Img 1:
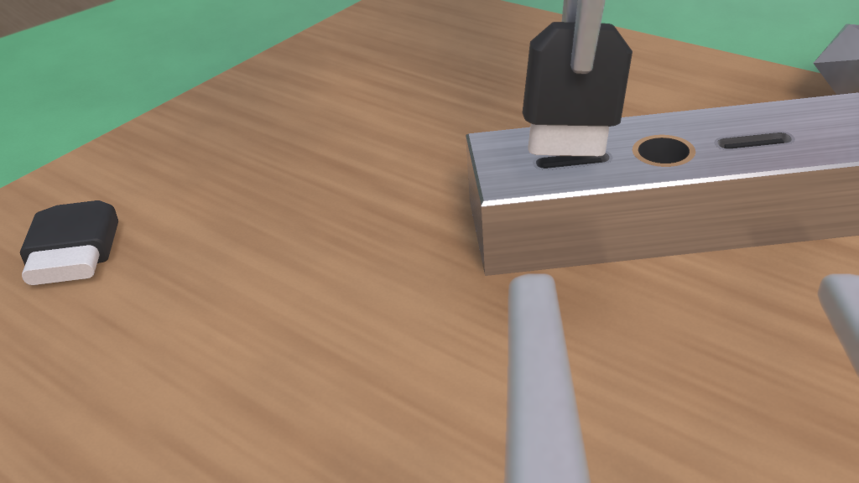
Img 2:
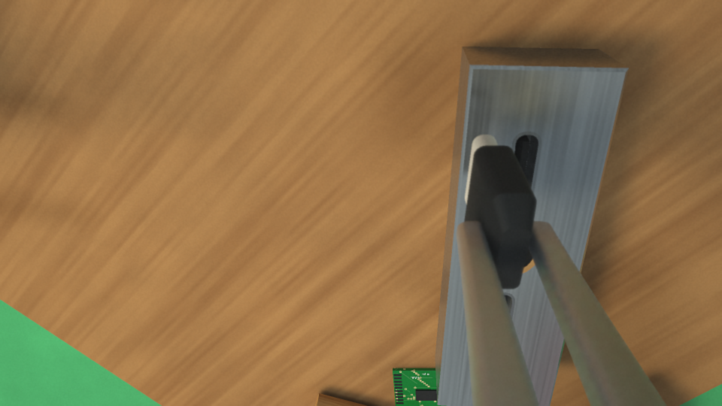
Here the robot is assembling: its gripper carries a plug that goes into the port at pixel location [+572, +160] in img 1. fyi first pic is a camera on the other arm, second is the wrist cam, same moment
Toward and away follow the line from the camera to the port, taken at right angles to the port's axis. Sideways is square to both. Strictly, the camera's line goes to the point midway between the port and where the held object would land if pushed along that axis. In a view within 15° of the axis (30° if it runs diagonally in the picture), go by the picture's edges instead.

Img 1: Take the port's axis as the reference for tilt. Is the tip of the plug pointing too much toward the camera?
Yes

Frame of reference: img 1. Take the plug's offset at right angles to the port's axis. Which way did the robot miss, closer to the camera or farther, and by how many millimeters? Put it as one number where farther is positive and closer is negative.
-15.8 mm

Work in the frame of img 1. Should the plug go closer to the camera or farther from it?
Farther

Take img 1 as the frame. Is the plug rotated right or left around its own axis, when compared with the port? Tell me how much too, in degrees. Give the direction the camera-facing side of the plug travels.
left, 0.3 degrees

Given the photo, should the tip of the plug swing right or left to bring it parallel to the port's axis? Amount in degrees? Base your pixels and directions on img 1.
right, 6.6 degrees

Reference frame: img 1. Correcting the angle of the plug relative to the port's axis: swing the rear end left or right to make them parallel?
left

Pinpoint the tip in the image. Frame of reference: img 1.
(566, 151)

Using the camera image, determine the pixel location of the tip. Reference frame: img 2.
(479, 170)

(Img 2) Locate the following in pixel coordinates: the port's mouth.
(522, 170)

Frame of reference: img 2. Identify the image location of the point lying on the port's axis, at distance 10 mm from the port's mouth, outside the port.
(529, 184)

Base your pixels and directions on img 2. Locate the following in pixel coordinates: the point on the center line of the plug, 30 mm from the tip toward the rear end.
(502, 236)

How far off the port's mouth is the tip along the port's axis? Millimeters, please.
12.9 mm

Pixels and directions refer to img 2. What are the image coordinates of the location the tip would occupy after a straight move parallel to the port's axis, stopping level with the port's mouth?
(475, 153)

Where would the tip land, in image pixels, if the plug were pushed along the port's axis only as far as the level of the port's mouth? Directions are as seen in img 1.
(566, 187)
